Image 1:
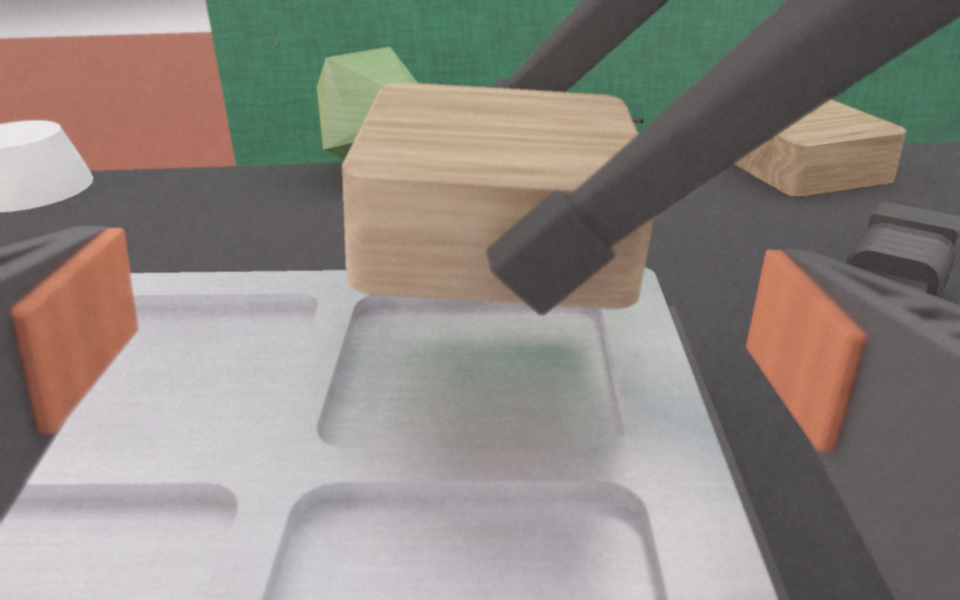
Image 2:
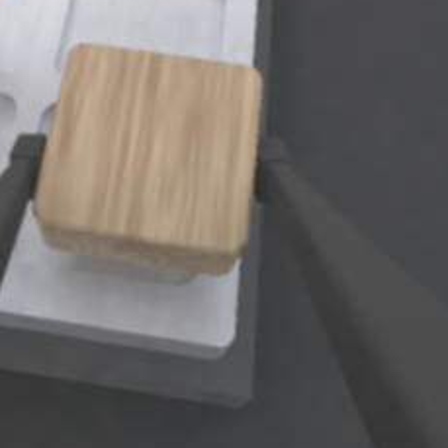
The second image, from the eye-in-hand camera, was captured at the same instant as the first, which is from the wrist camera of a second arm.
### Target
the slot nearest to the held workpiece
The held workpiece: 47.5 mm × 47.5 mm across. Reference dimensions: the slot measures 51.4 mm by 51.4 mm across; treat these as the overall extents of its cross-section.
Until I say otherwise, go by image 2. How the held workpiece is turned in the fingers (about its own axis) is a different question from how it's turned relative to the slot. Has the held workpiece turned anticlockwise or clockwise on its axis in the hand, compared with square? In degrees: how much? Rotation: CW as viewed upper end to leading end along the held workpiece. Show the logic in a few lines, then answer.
Across its leading end, its midline runs from x=61, y=159 to x=239, y=186
Square in the fingers, that would run from x=59, y=171 to x=239, y=174
So it's rolled about 8° clockwise
Final answer: 8° clockwise
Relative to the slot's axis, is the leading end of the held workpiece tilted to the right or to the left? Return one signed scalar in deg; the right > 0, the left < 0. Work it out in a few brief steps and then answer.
Leading end at x=149, y=172
20 mm back along its center line: x=152, y=140
If it were straight, that would be at x=155, y=135
The difference has a component of 2.4 px to the left
At about 4.34 px/mm, that's 2.4 / 4.34 = 0.6 mm
Its upper end leans asin(0.6 / 20) = 2° that way, so its leading end points to the right
Final answer: 2
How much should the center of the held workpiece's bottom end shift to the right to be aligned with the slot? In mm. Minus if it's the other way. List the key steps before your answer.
Leading end at x=149, y=172, slot at x=115, y=187
Gap along the axis ≈ 20.6 mm
Pushed straight in, it lands at x=144, y=205
Its miss has a component of 30.0 px to the right
Scale that way ≈ 3.55 px/mm
Offset = 30.0 / 3.55 = 8.5 mm
Final answer: -8.5
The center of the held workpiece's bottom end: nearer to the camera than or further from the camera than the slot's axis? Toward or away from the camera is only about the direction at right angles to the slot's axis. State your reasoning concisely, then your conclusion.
Image 2: leading end at x=149, y=172, slot at x=115, y=187
Image 1: leading end at x=494, y=237, slot at x=474, y=357
Let g be the gap along the axis, d the offset away from image 2's camera, and s the offset to the right in image 2
s ≈ 8.4 mm
In image 2 it looks 4.2 mm out along the axis: 0.42 g + 0.91 d - 0.05 s = 4.2
In image 1 it looks 21.8 mm out along the axis: 0.83 g + 0.56 s = 21.8
Solving: g = 20.6 mm, d = -4.4 mm
Final answer: nearer
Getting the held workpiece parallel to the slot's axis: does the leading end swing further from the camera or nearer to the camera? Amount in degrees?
4° nearer
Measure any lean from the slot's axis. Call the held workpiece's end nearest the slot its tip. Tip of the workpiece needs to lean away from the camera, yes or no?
No
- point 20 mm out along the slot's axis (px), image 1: x=470, y=262
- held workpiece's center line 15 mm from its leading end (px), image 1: x=499, y=160
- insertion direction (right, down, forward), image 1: [0.03, 0.88, 0.48]
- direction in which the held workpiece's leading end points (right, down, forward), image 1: [-0.05, 0.86, 0.50]
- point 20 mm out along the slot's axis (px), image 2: x=118, y=154
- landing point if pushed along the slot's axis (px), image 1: x=496, y=332
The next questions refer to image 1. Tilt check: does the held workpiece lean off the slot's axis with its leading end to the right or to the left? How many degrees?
4° left
